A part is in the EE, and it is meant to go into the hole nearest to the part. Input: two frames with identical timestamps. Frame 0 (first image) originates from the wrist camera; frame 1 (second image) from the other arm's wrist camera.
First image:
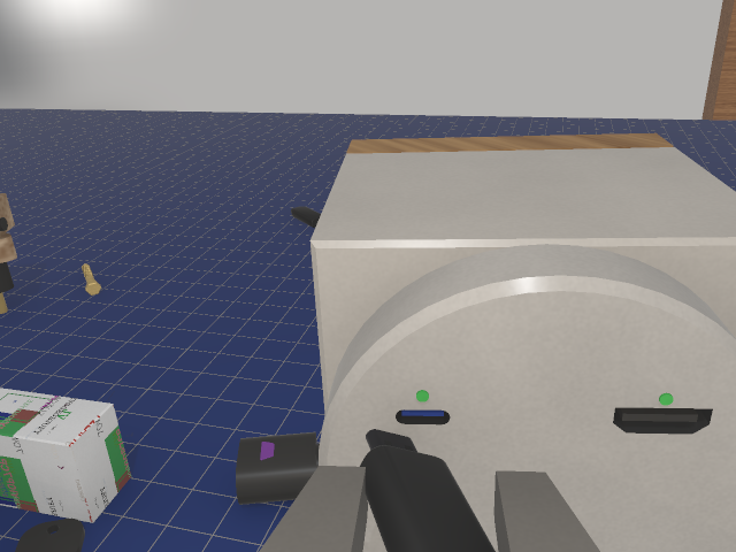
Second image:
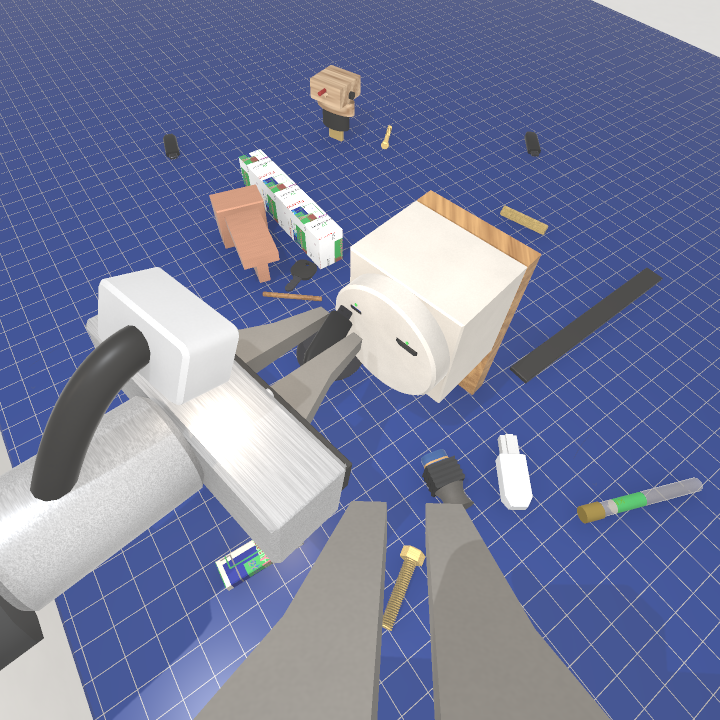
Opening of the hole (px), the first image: (422, 417)
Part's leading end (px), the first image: (388, 438)
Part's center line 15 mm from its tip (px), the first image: (420, 506)
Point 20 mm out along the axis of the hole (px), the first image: (422, 512)
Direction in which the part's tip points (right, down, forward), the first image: [-0.27, -0.41, 0.87]
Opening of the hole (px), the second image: (356, 309)
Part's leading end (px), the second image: (346, 309)
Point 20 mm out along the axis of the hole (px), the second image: (330, 330)
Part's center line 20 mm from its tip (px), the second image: (331, 335)
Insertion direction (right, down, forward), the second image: [0.69, -0.59, 0.42]
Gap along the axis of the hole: 0.19 cm
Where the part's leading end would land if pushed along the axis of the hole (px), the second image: (348, 307)
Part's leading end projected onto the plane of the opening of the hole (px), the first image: (389, 430)
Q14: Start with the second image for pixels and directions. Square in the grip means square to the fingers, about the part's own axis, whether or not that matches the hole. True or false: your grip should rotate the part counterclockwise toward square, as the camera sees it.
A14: True
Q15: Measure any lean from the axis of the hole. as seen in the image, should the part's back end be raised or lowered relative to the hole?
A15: it should be raised.
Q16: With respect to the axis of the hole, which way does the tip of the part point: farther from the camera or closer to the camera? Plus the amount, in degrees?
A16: 9.9° farther
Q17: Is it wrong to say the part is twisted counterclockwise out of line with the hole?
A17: Yes
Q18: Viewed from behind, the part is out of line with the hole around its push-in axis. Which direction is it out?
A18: Clockwise
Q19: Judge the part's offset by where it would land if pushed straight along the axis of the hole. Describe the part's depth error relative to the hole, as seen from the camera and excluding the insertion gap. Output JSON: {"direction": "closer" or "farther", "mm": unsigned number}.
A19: {"direction": "farther", "mm": 5.1}
